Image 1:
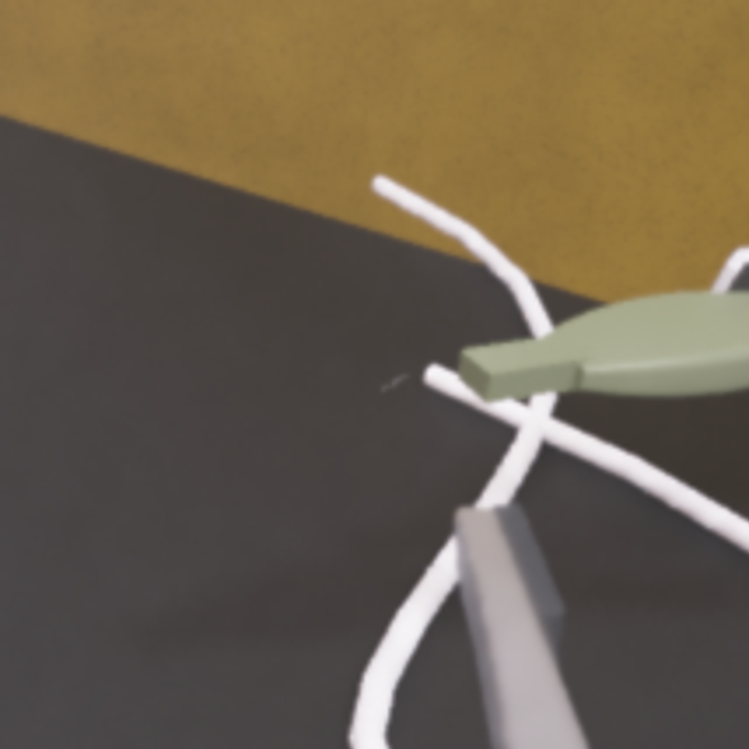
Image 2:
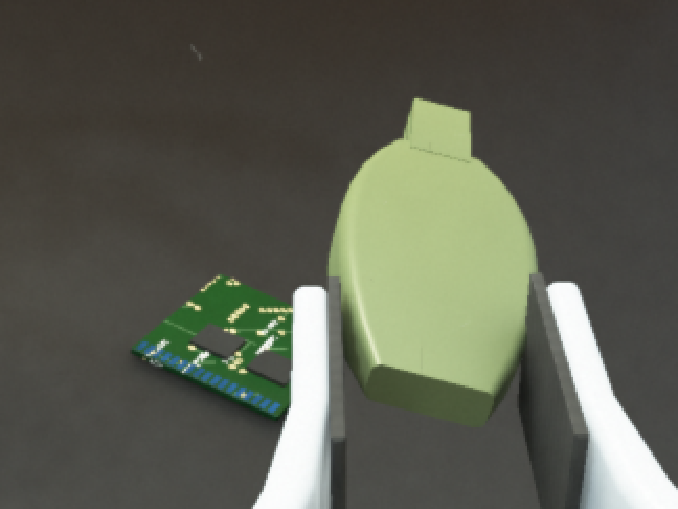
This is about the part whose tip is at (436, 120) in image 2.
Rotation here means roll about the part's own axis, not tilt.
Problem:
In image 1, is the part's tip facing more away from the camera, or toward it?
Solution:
toward

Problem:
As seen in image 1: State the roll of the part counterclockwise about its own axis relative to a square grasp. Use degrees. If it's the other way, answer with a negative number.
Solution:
+15

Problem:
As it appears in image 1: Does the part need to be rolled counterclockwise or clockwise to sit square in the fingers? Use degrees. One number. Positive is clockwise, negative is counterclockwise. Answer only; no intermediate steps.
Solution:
+15

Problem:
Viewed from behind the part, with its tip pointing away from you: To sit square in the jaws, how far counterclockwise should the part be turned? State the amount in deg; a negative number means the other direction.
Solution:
+15
